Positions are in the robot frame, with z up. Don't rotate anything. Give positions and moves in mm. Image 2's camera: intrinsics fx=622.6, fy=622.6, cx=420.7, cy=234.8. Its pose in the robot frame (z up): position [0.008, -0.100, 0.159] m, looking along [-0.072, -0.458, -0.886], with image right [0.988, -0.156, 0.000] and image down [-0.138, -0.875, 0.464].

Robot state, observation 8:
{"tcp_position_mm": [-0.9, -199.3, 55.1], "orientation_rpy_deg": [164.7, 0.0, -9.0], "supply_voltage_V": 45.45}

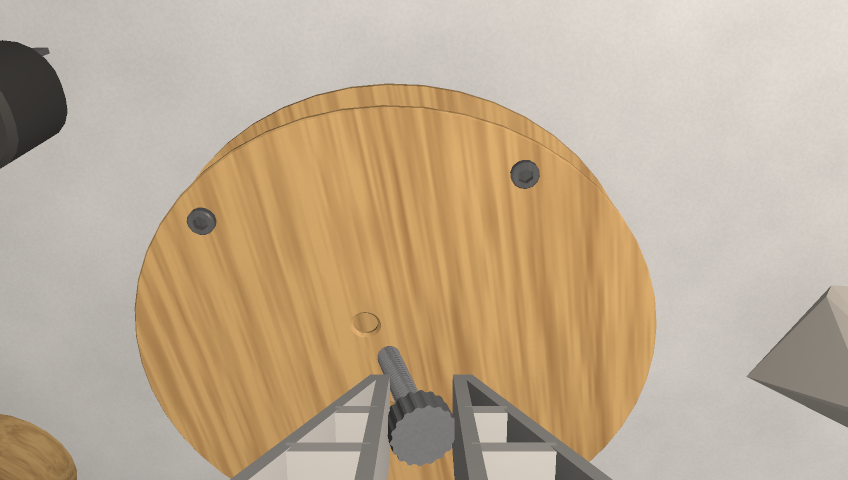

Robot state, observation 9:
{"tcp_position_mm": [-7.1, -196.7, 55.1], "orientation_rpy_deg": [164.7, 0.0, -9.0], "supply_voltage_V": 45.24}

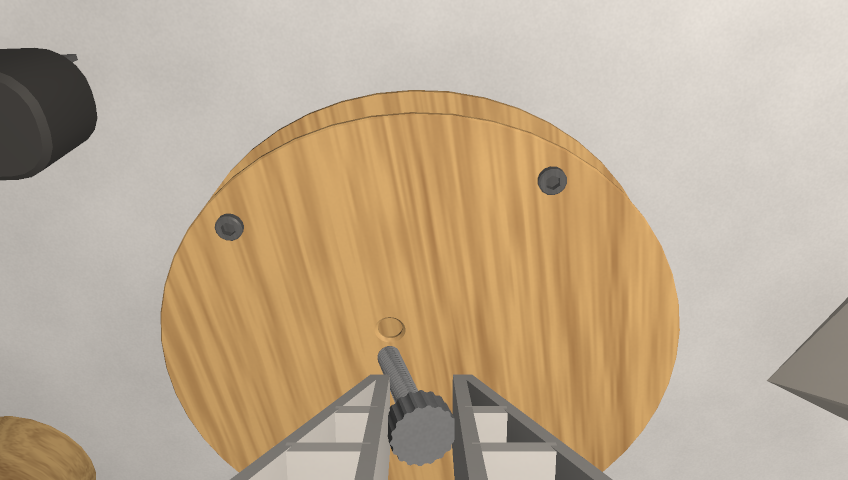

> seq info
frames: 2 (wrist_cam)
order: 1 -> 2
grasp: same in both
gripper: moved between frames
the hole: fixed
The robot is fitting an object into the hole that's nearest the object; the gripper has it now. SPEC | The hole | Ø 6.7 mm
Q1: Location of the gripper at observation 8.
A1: [-0.9, -199.3, 55.1]
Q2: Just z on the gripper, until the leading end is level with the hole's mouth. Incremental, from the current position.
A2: [0.0, 0.0, -10.9]
